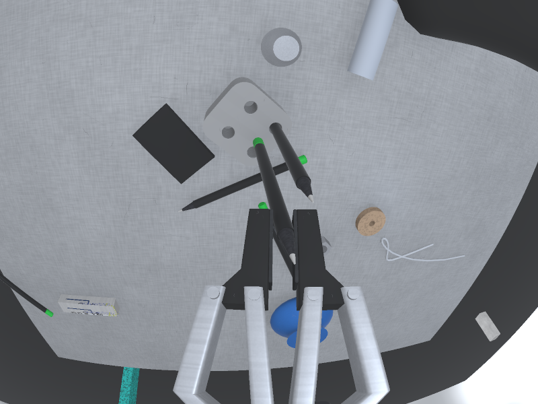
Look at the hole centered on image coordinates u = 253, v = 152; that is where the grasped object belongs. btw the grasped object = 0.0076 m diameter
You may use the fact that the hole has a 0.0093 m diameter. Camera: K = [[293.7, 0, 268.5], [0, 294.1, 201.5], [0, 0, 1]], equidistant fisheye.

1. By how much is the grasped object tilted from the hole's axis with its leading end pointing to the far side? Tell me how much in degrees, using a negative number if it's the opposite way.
0
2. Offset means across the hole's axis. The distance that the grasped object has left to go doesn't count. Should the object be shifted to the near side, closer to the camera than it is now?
No
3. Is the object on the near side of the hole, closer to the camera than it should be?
Yes
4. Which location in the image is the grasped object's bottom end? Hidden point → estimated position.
(257,141)
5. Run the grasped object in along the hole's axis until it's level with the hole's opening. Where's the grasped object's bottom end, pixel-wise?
(257,140)
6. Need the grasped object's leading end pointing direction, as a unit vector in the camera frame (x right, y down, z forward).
[-0.14, -0.53, 0.84]
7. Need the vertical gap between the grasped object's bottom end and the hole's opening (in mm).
3.2
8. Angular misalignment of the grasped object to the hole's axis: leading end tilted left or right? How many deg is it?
0°
